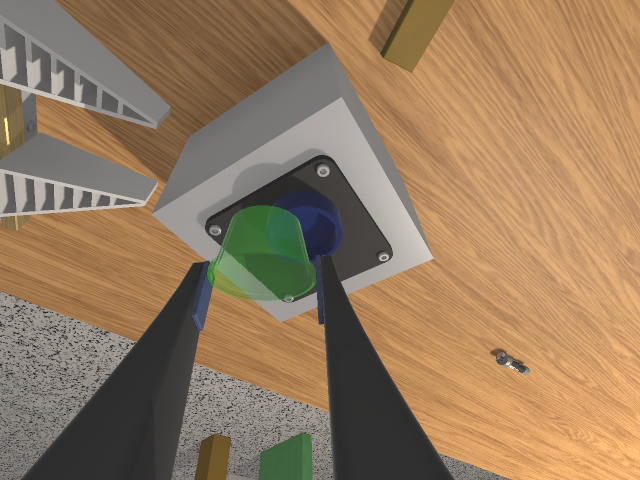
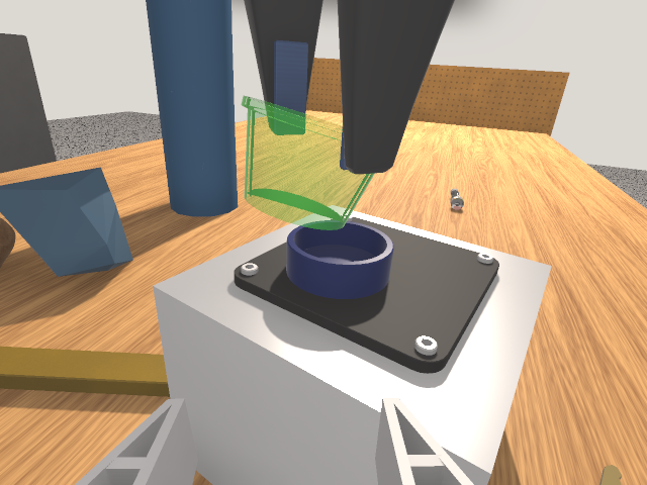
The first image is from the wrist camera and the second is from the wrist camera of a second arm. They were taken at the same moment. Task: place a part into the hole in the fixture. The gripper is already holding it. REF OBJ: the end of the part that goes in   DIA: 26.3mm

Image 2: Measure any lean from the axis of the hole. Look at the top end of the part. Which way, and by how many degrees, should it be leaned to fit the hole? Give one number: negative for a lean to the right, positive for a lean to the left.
+14°
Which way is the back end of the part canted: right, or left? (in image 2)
It's canted right.
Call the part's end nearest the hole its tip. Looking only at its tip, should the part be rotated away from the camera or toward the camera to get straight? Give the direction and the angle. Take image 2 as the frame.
Away from the camera, 6°
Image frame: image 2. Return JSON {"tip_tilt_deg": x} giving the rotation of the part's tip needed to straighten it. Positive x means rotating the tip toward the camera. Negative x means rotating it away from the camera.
{"tip_tilt_deg": -6}
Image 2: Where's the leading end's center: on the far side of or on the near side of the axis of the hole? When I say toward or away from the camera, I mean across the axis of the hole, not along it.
Near side
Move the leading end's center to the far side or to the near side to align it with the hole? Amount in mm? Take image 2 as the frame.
Far side, 22.0 mm
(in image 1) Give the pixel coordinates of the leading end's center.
(266, 226)
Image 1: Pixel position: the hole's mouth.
(304, 237)
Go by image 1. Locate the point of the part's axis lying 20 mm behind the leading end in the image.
(263, 273)
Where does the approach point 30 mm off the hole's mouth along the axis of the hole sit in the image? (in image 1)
(305, 287)
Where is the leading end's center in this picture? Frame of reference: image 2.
(295, 209)
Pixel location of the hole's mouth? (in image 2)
(340, 239)
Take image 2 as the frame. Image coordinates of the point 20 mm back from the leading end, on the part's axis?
(318, 131)
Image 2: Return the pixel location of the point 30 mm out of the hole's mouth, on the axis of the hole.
(348, 147)
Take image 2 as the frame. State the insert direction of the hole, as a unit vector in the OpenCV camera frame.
[-0.06, 0.90, 0.42]
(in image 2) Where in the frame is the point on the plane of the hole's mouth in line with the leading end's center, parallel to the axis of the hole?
(293, 270)
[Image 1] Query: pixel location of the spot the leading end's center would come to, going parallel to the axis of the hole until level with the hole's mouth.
(268, 199)
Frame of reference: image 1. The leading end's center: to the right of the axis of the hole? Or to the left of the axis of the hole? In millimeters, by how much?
Left, 16.0 mm
